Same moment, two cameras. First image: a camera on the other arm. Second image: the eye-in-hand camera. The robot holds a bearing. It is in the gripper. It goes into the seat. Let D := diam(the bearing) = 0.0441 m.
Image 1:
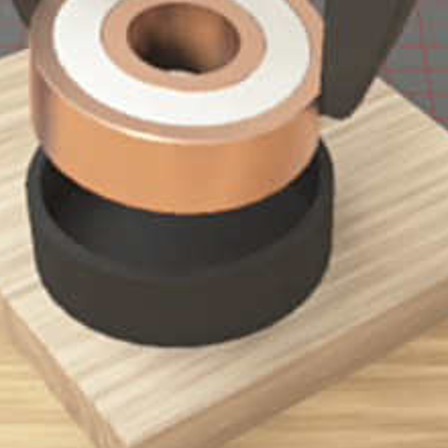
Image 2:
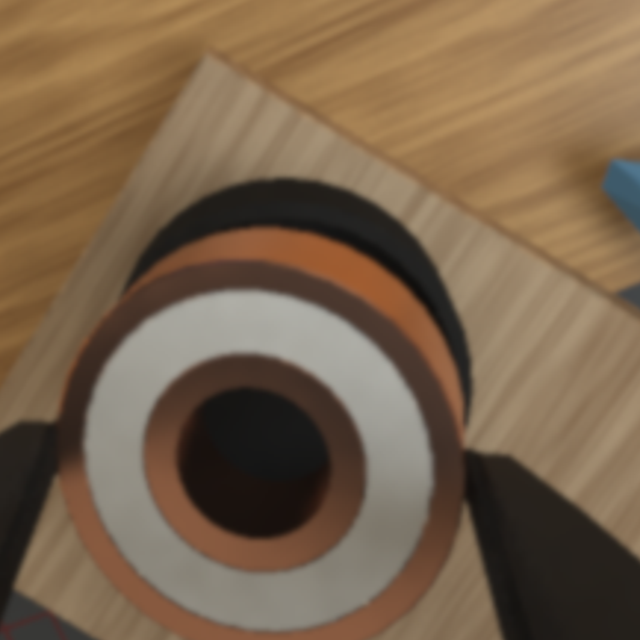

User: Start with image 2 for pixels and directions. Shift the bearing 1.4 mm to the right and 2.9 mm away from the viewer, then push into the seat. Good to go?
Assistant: Not yet. Swing the bearing's rear end 8° to the right, pivoting on its leading end. Then make that move, and push it straight in.
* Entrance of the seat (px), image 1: (180, 172)
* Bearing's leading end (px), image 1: (176, 107)
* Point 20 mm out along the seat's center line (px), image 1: (175, 70)
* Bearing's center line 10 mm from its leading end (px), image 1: (181, 57)
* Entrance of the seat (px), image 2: (284, 384)
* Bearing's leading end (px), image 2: (272, 412)
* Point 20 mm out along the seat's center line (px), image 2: (283, 454)
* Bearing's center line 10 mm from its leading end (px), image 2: (258, 448)
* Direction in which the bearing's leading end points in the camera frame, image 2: [0.21, -0.09, 0.97]
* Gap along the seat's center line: 15.3 mm
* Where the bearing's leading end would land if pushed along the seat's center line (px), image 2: (274, 362)
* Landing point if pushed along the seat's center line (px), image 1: (180, 185)
